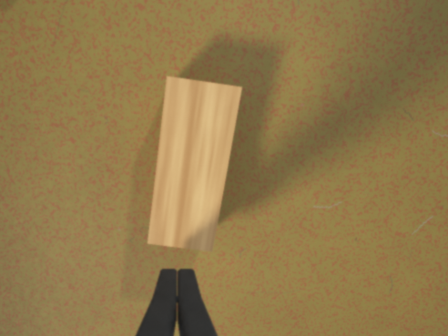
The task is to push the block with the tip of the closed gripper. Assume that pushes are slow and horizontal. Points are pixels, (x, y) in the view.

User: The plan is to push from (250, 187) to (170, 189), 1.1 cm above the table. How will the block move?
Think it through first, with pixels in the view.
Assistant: In the view, it goes mostly left.
The center of mass is at (190, 167).
The push's line passes below the center of mass.
Pushing left, below the center of mass, turns it clockwise.
Answer: It slides, and turns clockwise by about 40° (seen from above).
